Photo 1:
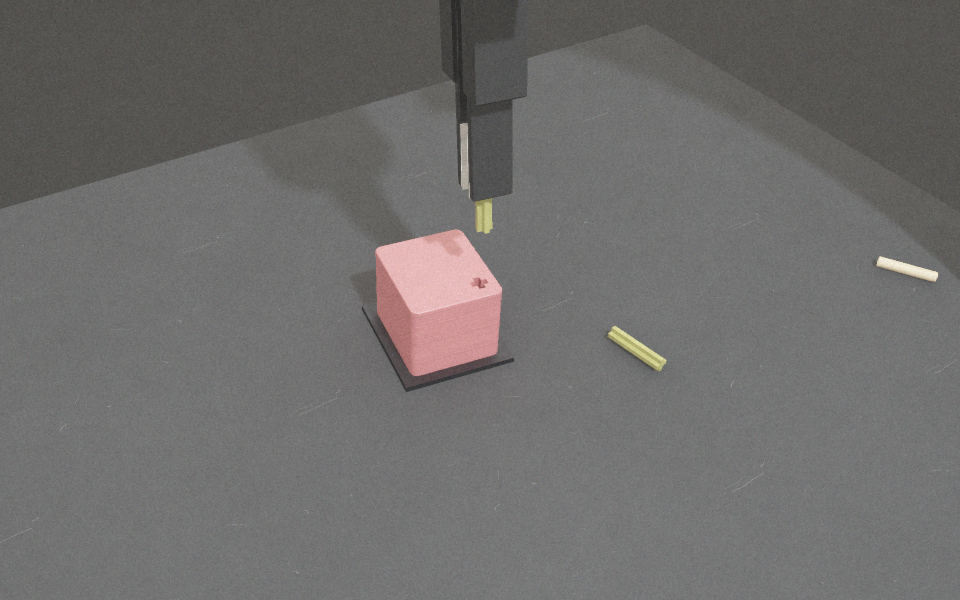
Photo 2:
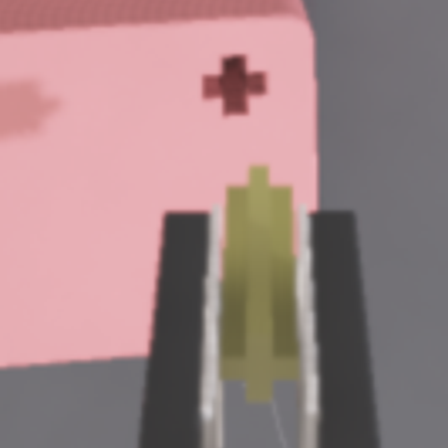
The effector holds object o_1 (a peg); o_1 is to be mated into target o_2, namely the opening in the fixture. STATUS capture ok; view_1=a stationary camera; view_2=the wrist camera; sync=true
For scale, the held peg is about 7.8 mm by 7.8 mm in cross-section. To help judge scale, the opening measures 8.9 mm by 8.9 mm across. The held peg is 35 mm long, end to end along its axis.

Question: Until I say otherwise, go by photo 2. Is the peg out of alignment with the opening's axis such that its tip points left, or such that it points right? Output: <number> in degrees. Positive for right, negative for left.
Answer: 6

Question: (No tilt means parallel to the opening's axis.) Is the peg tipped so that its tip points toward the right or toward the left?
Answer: Its tip points toward the right.

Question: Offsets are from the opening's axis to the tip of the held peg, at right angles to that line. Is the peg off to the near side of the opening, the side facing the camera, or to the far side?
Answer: near

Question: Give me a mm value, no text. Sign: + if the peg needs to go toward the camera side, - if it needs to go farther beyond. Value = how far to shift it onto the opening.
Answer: -0.9
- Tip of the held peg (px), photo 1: (484,229)
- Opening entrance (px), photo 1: (479,282)
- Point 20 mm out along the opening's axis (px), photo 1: (481,252)
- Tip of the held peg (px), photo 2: (259,195)
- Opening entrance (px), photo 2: (235,85)
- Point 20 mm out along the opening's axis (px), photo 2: (248,149)
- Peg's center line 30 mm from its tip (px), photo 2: (259,340)
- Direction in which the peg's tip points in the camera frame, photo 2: [0.00, -0.38, 0.93]
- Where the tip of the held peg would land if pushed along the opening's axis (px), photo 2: (234,79)
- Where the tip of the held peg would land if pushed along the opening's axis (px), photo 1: (480,282)
